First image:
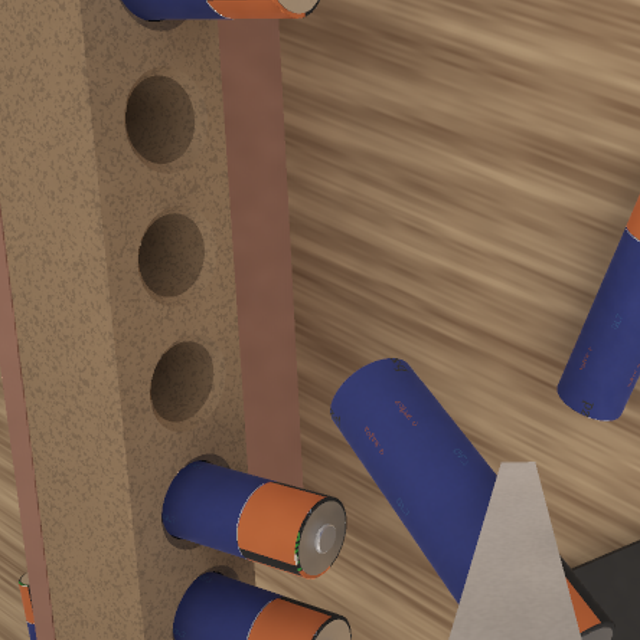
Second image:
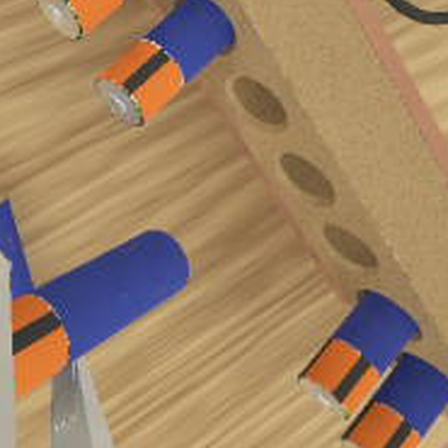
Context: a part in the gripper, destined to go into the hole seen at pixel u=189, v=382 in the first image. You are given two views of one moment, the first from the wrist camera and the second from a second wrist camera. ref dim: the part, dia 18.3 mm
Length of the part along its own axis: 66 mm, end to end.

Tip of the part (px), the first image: [371, 392]
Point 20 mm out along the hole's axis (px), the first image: [255, 397]
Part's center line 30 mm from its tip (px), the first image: [452, 502]
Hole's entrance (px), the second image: [255, 104]
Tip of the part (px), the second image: [161, 261]
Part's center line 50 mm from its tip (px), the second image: [33, 336]
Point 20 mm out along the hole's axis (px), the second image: [213, 146]
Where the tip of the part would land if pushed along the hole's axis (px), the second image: [287, 131]
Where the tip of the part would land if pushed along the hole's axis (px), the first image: [163, 350]

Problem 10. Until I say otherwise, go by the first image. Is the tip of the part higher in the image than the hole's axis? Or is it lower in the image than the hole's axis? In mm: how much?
Higher, 6 mm

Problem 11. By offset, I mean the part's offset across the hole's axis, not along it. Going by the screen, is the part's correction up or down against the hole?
The correction is down on the screen.

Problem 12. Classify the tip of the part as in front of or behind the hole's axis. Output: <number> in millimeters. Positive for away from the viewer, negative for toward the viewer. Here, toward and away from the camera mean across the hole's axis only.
-11

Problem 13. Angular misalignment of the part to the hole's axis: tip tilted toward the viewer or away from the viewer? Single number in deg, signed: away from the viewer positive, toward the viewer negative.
9

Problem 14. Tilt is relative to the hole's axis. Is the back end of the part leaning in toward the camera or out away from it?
toward

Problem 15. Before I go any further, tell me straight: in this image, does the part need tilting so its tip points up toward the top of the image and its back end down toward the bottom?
No

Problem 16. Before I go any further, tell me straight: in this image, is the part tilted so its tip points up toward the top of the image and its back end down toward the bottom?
Yes
